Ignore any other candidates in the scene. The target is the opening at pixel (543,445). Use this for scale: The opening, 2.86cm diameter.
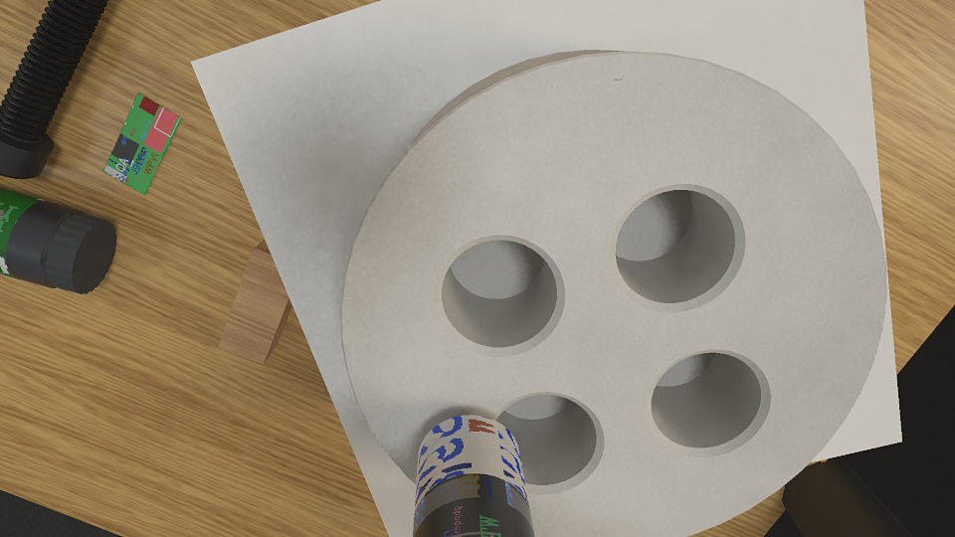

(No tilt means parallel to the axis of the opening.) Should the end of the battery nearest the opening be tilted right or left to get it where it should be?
right
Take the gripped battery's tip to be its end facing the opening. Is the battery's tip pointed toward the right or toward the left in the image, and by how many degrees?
Toward the left, 3°
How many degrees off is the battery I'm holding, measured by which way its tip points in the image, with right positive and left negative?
-3°
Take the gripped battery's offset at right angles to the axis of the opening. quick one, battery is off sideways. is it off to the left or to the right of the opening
to the left
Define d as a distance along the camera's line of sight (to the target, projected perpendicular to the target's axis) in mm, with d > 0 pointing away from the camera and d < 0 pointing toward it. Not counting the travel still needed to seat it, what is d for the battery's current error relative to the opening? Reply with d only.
-2.0
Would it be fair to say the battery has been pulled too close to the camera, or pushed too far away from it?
pulled
